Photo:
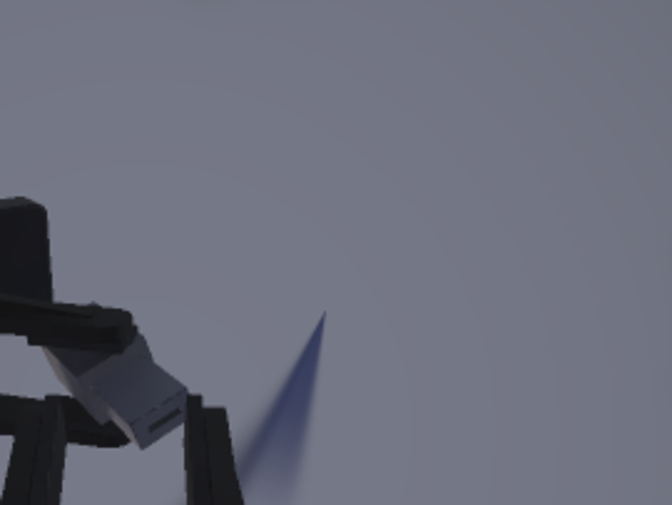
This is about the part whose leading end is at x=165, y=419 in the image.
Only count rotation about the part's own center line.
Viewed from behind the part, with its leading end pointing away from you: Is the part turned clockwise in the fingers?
Yes

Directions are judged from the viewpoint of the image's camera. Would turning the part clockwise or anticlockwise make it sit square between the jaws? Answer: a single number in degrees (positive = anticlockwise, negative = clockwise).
-20

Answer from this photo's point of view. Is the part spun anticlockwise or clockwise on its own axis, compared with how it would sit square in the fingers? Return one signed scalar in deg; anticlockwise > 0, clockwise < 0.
20

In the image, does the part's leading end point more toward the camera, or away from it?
Toward
